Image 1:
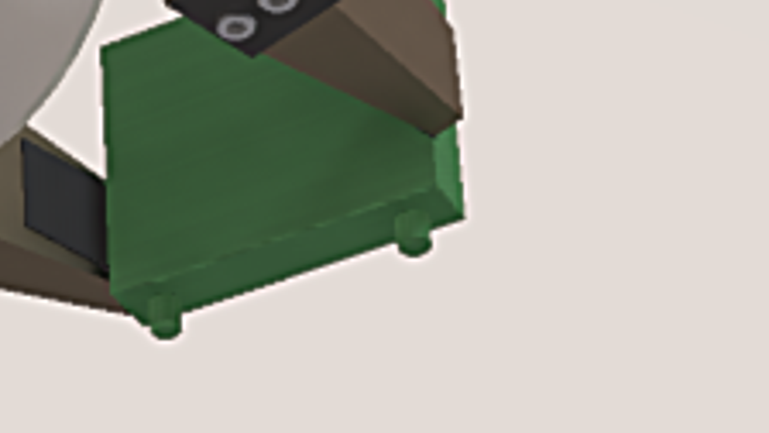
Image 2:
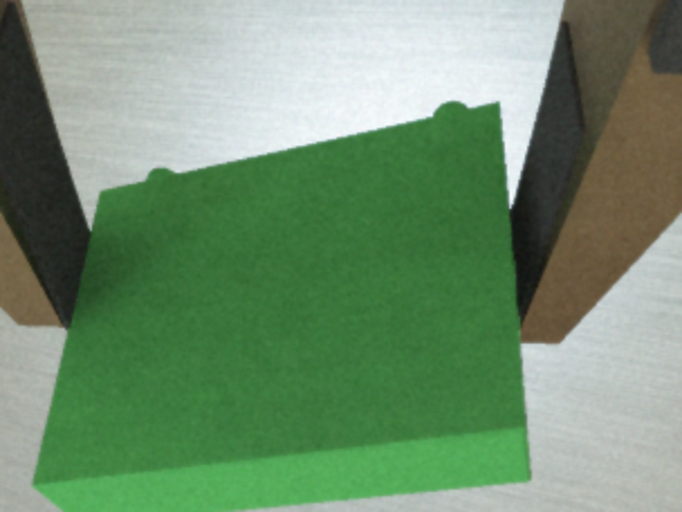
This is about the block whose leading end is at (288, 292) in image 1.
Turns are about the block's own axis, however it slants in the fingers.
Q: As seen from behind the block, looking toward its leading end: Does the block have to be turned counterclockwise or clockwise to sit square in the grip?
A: clockwise
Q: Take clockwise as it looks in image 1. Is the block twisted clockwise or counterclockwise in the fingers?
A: clockwise
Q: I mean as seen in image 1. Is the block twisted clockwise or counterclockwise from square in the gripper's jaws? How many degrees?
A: clockwise, 17 degrees
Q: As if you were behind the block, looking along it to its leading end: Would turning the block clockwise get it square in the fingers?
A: yes
